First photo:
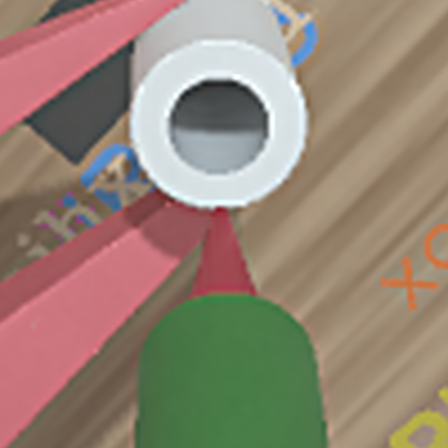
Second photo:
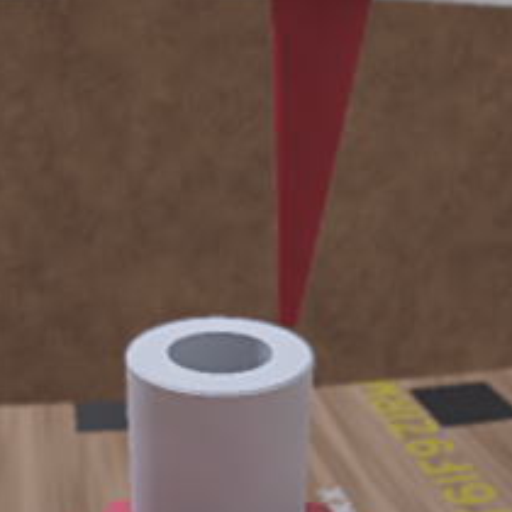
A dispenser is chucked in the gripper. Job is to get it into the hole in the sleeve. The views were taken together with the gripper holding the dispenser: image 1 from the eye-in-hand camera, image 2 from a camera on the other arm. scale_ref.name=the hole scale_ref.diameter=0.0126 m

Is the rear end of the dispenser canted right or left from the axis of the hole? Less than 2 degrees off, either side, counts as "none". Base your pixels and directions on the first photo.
none
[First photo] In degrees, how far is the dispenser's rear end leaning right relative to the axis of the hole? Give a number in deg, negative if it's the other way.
-2
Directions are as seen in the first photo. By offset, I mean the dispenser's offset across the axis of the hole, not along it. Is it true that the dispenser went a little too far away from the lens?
Yes
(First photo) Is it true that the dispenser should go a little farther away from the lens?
No
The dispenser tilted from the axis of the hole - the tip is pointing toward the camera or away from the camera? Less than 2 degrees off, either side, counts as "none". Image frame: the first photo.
toward
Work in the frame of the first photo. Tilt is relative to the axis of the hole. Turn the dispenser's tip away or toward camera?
away
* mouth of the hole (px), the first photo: (218, 126)
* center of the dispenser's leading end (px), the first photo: (219, 213)
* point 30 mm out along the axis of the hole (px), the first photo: (229, 206)
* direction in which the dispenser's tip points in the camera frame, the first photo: [-0.04, -0.41, 0.91]
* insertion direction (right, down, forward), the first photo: [-0.06, -0.33, 0.94]
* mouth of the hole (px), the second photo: (219, 351)
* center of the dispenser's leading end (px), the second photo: (287, 322)
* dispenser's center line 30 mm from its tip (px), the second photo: (315, 50)
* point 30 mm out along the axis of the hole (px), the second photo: (223, 97)
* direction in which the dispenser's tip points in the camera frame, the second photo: [-0.08, 0.95, 0.32]
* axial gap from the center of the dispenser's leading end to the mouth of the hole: 6.1 mm
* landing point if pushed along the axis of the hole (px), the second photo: (285, 372)
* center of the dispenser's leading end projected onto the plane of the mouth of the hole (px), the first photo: (217, 197)
